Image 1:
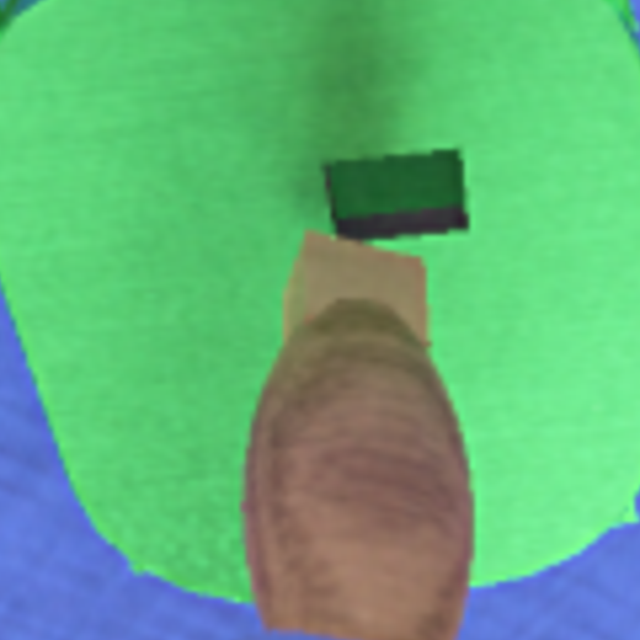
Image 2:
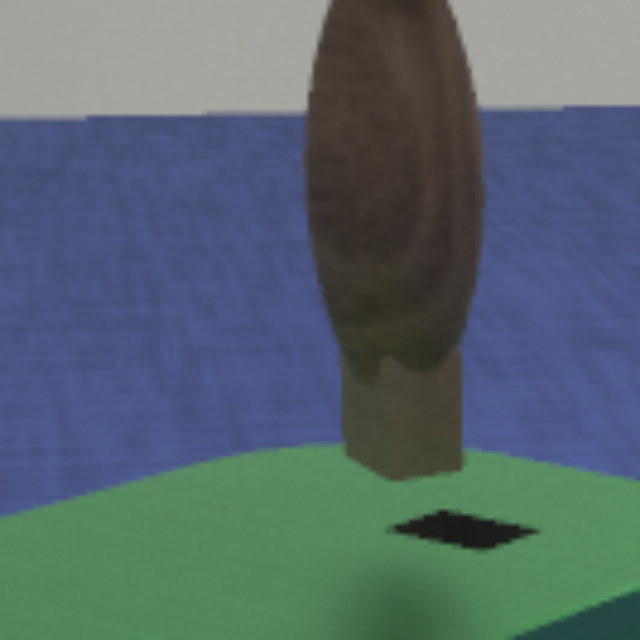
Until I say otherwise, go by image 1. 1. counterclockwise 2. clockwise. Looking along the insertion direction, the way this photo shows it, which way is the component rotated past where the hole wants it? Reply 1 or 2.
2

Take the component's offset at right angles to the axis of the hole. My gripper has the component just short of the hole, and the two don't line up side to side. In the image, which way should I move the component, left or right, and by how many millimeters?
Right, 3.8 mm

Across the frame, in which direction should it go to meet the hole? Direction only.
right

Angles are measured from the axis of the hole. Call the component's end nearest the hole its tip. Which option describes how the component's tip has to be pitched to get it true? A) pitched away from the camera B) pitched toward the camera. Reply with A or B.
A

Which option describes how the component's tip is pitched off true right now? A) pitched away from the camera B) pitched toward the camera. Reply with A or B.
B

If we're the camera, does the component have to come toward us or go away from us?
toward us
